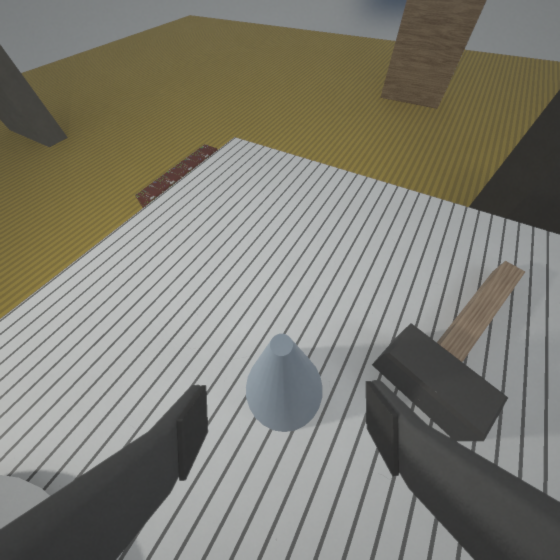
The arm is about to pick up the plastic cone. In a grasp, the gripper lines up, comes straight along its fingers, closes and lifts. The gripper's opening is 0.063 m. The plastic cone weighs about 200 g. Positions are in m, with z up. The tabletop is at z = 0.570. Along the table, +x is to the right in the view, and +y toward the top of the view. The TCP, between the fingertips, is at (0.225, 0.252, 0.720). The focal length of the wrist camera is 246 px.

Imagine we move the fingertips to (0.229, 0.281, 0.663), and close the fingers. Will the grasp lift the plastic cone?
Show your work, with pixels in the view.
Open fingertips: (244, 367) and (339, 364)
Their height above the table: 0.093 m
Way in: clear.
The fingers overlap it by 0.023 m from their tips.
Width at the pads: 0.027 m
Once gripped, the pads press on it about 15° from head-on.
Weight: about 200 g
Center of mass: (283, 378)
The pads can hold that.
Answer: Yes.
